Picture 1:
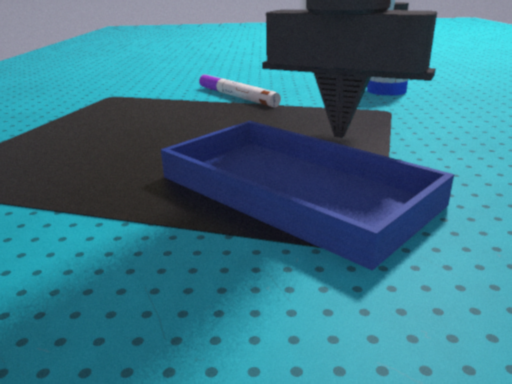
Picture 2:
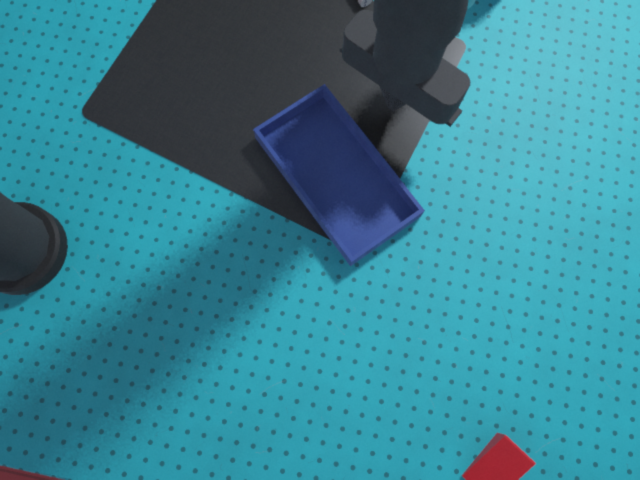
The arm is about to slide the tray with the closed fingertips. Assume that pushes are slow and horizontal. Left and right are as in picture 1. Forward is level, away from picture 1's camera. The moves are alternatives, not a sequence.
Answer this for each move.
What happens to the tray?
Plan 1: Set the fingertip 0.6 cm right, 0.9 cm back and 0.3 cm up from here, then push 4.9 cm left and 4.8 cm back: It slides, and turns counterclockwise by about 15° (seen from above).
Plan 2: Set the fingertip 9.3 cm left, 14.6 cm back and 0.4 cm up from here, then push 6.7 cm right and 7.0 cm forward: It slides, and turns counterclockwise by about 25° (seen from above).
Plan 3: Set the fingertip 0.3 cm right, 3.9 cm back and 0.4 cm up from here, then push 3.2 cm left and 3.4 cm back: It slides along with almost no turn.
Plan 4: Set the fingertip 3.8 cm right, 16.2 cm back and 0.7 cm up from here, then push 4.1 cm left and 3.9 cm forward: It slides along with almost no turn.
